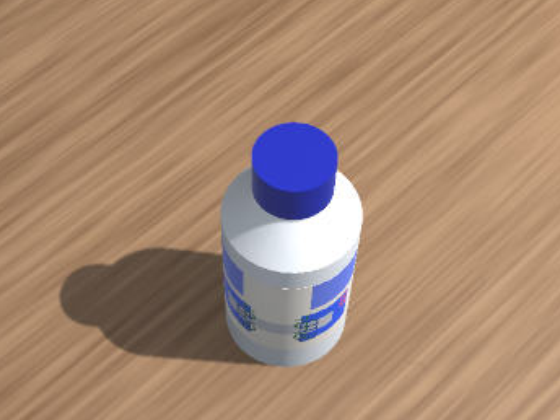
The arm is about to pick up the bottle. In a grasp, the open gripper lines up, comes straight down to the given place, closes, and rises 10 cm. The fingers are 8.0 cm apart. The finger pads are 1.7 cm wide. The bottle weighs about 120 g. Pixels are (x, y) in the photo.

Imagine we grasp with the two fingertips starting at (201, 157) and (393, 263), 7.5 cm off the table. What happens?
It's held firmly, and lifts cleanly.
